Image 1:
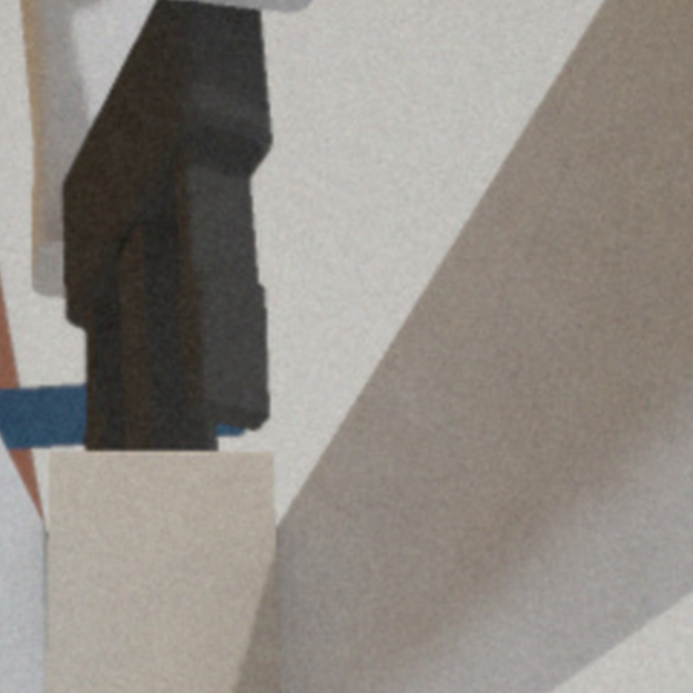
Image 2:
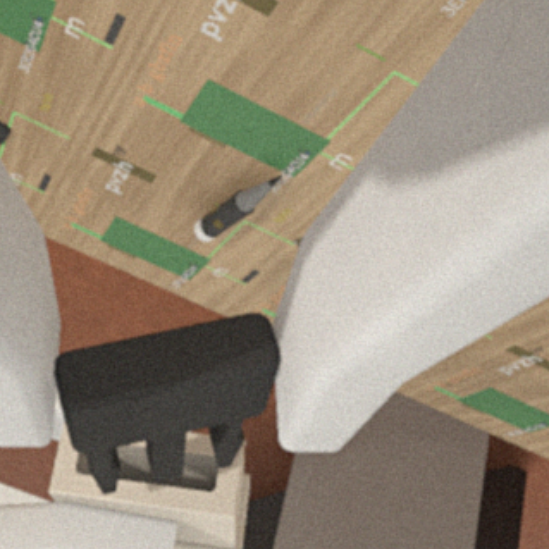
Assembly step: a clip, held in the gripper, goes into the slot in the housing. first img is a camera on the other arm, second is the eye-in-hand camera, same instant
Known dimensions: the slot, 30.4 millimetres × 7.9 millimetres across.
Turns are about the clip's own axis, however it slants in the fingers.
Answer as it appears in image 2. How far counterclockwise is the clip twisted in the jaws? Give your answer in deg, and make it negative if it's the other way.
14

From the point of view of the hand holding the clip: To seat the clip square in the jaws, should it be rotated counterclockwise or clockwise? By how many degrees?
clockwise, 14 deg

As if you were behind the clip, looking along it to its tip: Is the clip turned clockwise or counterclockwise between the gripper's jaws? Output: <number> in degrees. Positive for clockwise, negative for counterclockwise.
-14
